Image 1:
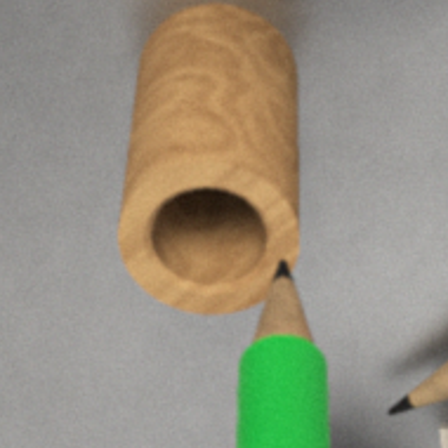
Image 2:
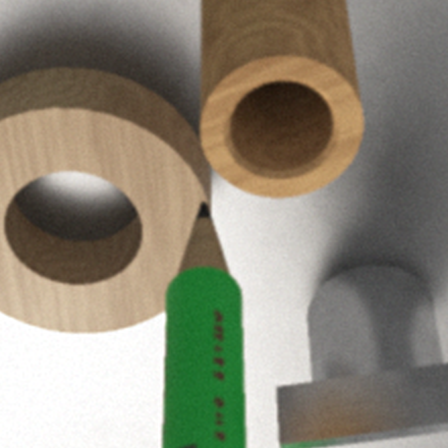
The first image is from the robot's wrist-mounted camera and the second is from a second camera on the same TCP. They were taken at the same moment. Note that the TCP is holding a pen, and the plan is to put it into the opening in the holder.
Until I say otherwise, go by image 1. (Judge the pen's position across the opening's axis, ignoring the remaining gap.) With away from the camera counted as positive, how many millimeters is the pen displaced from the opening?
-6.9 mm
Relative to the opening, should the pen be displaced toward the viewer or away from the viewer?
Away from the viewer
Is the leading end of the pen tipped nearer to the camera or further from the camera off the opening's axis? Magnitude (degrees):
0.0 degrees
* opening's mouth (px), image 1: (209, 241)
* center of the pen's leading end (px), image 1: (282, 262)
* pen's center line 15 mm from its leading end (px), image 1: (282, 343)
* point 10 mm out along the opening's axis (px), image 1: (206, 290)
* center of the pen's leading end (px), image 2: (204, 204)
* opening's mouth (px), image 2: (281, 130)
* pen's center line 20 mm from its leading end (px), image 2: (204, 299)
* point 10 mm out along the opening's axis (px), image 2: (284, 171)
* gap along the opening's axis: 13.2 mm
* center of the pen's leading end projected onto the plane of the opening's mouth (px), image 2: (204, 148)
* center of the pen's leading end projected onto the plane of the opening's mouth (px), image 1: (282, 198)
